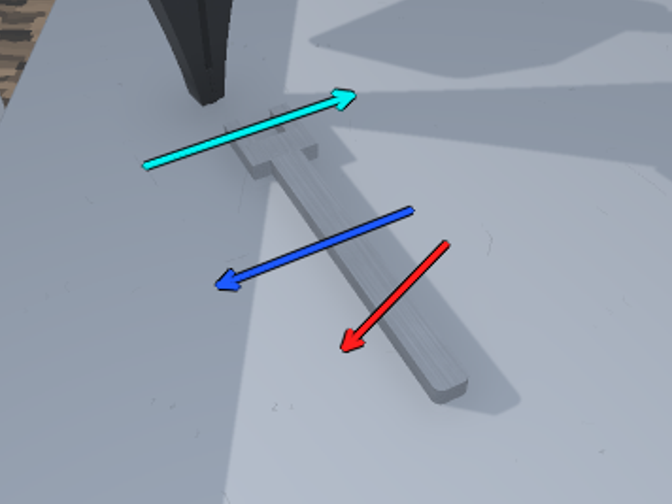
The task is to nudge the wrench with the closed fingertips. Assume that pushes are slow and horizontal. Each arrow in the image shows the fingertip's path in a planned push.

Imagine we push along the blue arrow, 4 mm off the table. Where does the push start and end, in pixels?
From (410, 210) to (219, 285)

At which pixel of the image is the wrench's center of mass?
(332, 225)

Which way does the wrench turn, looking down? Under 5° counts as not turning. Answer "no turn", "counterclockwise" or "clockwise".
clockwise
